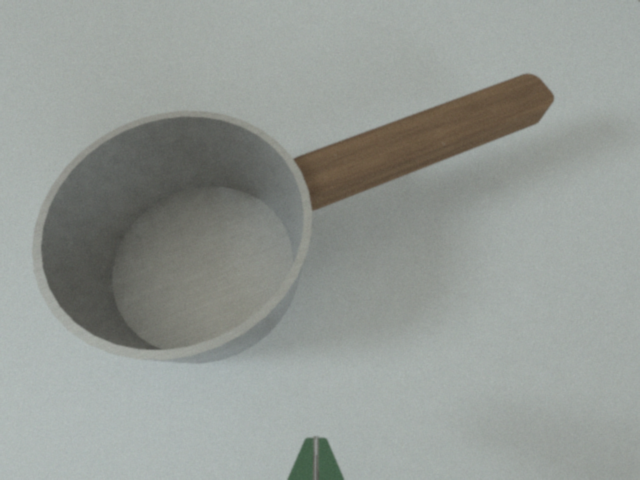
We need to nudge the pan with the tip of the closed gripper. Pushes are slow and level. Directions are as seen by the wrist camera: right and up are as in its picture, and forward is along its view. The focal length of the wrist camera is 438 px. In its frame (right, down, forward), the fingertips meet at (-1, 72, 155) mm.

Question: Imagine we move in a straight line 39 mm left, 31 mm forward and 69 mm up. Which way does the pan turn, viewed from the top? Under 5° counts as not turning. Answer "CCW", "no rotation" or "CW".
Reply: no rotation

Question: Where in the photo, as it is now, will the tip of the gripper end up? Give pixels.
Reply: (224, 246)

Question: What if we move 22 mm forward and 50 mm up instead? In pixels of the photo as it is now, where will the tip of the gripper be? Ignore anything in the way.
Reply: (316, 294)

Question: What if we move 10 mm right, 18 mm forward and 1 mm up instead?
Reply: (341, 420)

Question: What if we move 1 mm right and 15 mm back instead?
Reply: (319, 466)
